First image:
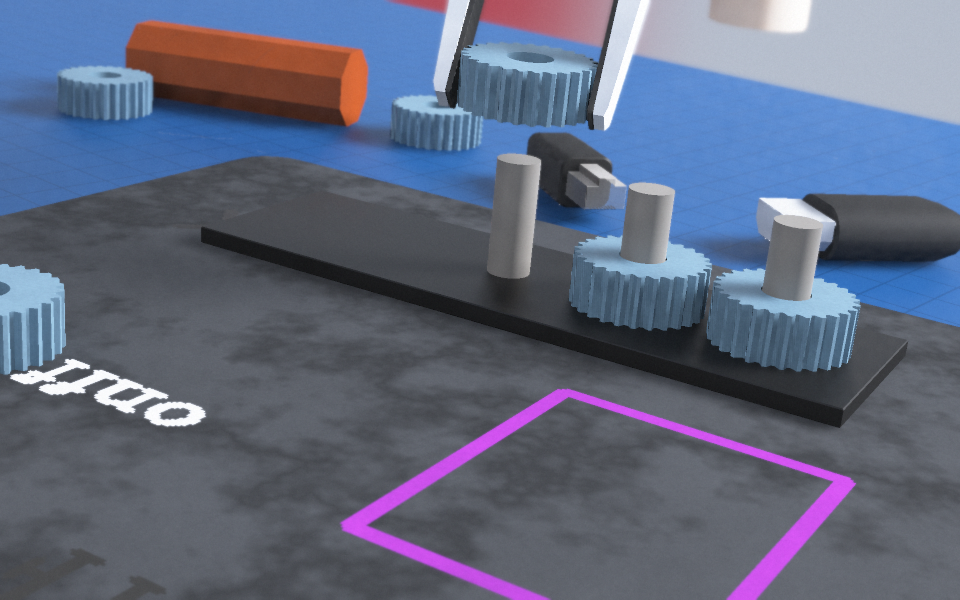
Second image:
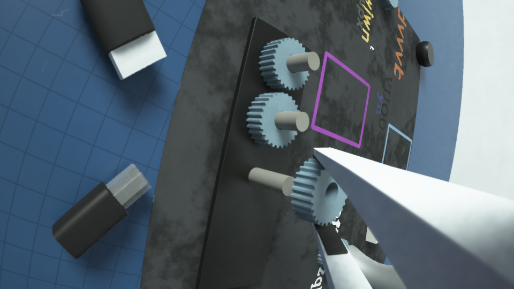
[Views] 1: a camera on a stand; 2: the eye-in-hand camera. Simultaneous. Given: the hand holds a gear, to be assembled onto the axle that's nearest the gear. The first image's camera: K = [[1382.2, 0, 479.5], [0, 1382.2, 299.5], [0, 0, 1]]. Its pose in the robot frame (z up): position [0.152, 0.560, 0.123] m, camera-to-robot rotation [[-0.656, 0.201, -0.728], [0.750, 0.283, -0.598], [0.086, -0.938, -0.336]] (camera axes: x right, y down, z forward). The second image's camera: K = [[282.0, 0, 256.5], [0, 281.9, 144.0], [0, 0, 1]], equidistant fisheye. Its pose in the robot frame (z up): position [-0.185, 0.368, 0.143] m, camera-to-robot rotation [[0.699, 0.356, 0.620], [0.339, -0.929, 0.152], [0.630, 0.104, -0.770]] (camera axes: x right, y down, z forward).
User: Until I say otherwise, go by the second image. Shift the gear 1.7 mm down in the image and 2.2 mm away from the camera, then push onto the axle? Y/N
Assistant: No. That move goes the wrong way. Move the gear 1.7 mm down in the image and 2.2 mm towards the camera. Then guide it straight on.
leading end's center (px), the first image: (524,108)
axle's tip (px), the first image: (519,159)
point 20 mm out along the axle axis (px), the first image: (528,69)
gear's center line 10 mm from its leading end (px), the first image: (529,63)
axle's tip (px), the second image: (289,186)
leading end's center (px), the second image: (311,188)
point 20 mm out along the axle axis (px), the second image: (321,195)
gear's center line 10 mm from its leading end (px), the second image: (329,193)
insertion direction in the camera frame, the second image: [-0.63, -0.10, 0.77]
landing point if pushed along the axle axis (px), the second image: (293,183)
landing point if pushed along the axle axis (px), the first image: (519,162)
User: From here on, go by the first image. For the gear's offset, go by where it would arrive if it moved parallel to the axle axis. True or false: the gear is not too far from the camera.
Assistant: True
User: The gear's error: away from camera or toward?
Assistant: Toward the camera.
